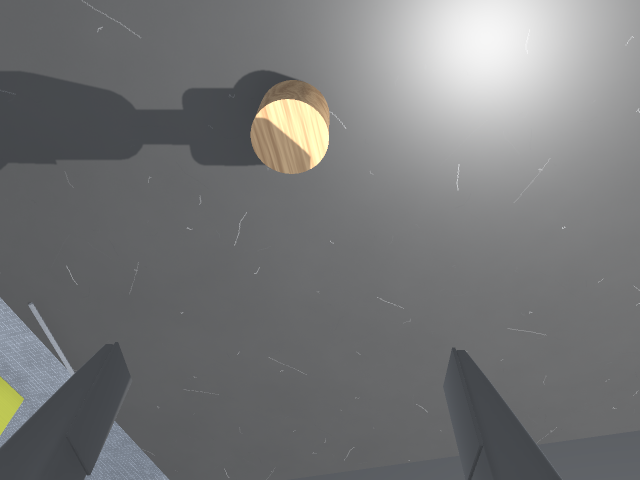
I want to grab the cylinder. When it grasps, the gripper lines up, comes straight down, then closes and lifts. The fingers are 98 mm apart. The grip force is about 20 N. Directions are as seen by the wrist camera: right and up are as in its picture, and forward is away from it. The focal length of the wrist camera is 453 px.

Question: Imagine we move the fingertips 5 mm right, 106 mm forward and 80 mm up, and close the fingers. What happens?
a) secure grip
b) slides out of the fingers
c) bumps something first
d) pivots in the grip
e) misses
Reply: b
